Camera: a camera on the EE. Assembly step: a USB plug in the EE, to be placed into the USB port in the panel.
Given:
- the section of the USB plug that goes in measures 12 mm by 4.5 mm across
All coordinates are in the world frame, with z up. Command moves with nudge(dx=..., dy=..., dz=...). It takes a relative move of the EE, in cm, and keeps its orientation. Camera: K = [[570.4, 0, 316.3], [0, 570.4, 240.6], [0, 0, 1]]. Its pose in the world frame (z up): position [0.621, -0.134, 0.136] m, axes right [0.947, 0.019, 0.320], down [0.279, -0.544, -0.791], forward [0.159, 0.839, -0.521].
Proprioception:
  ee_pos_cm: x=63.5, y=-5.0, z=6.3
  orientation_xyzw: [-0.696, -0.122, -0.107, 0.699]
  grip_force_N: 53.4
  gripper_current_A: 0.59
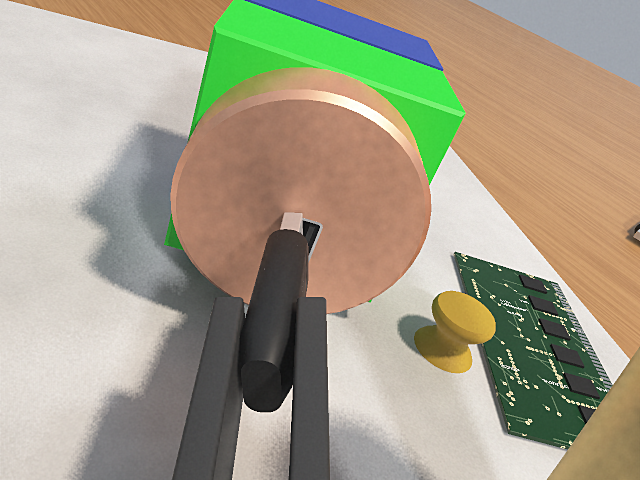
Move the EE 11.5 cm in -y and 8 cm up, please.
nudge(dx=0.0, dy=-11.5, dz=8.0)
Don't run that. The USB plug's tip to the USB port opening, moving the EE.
nudge(dx=0.3, dy=0.0, dz=-0.2)
